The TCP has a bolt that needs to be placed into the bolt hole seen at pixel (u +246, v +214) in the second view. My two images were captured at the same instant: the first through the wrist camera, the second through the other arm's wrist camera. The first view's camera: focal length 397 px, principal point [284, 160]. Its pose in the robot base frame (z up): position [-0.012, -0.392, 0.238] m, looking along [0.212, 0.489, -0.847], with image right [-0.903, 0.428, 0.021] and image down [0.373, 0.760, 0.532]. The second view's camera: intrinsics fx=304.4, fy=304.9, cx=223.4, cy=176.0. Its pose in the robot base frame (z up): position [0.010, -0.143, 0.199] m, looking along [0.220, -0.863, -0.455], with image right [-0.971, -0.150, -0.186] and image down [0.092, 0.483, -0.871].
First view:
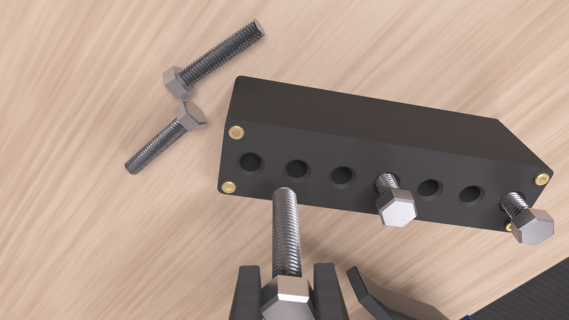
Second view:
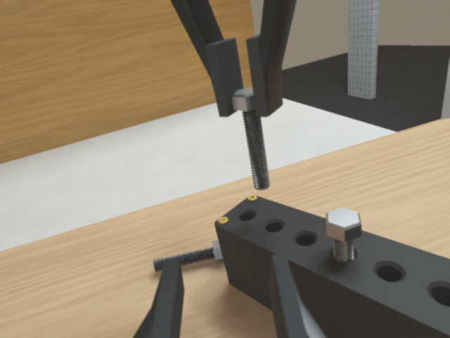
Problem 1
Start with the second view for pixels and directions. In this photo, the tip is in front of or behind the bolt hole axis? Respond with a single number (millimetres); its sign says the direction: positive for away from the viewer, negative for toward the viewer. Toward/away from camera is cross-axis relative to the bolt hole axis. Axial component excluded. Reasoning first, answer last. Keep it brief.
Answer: The second view: tip at [262, 186], bolt hole at [246, 214]
The first view: tip at [284, 196], bolt hole at [250, 164]
Let g be the gap along the axis, d the offset away from the second view's camera, and s the offset to the right in the second view
s ≈ 12.6 mm
In the second view it looks 14.9 mm out along the axis: 0.82 g + 0.57 d - 0.02 s = 14.9
In the first view it looks 11.8 mm out along the axis: 0.54 g - 0.63 d - 0.56 s = 11.8
Solving: g = 24.6 mm, d = -8.8 mm
Answer: -8.8

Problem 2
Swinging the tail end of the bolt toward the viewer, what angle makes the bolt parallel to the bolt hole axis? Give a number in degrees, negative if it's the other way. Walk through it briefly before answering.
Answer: Tip at [262, 186]
50 mm back along its center line: [250, 104]
If it were straight, that would be at [250, 104]
The difference has a component of 0.0 px away from the viewer
At about 0.51 px/mm, that's 0.0 / 0.51 = 0.0 mm
Its tail end leans asin(0.0 / 50) = 0° that way
Answer: 0
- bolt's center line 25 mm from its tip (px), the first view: [285, 238]
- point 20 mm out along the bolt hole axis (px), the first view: [247, 189]
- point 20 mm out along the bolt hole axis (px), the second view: [241, 189]
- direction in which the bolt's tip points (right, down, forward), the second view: [0.19, 0.87, 0.46]
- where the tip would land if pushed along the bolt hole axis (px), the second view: [267, 219]
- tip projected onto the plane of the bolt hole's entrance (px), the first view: [283, 164]
